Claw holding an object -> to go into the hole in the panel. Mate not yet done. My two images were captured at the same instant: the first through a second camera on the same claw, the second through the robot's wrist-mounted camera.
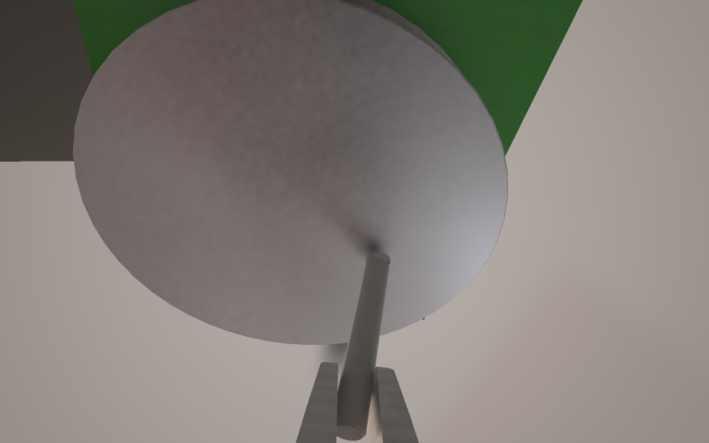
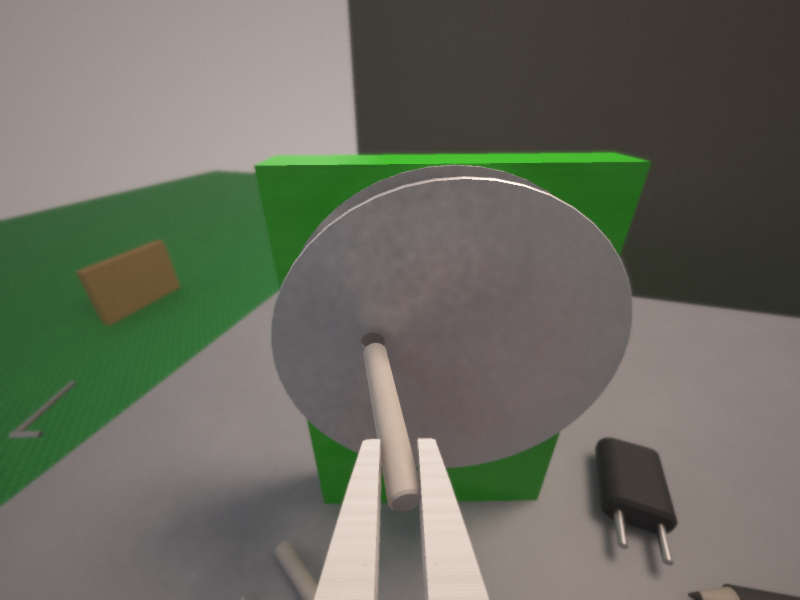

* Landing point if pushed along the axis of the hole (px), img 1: (377, 258)
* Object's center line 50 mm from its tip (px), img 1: (348, 429)
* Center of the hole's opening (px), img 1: (378, 261)
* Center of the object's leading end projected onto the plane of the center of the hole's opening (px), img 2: (375, 345)
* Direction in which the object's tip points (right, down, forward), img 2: [-0.19, -0.50, 0.84]
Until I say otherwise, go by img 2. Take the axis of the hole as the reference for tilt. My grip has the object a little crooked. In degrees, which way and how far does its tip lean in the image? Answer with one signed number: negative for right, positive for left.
10°
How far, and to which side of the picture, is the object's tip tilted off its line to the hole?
10° to the left
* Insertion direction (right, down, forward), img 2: [-0.01, -0.50, 0.86]
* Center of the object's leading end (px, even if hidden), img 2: (374, 351)
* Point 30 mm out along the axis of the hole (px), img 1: (384, 343)
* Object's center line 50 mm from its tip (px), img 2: (405, 499)
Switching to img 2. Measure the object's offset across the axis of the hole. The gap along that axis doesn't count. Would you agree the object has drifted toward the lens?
No
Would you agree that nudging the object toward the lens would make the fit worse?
No
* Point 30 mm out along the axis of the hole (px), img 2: (367, 411)
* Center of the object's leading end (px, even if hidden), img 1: (377, 264)
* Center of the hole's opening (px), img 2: (373, 342)
